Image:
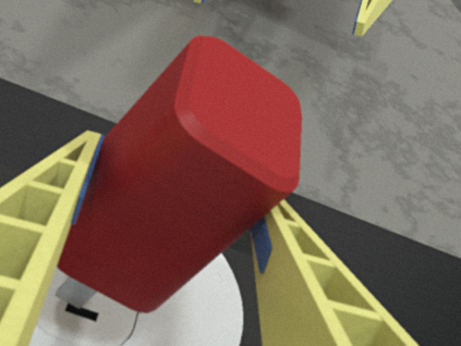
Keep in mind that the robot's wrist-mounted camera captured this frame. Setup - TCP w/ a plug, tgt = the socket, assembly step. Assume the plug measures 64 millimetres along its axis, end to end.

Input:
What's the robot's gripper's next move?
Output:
Tilt the plug's tail end 15° left, pivoting on its leading end. Move the plug 4.1 mm right and 1.4 mm away from the camera. Then slide it straight in.
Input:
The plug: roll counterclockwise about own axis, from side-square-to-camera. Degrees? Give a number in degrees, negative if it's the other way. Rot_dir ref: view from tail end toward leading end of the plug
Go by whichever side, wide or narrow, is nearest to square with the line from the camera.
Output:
21
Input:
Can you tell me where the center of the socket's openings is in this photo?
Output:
(89, 290)
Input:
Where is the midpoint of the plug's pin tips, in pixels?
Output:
(74, 277)
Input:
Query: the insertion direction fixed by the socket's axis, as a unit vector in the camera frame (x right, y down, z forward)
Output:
[-0.40, 0.76, 0.52]
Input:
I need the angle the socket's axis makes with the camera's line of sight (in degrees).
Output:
41°
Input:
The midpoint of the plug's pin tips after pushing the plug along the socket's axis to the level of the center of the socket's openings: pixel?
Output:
(70, 288)
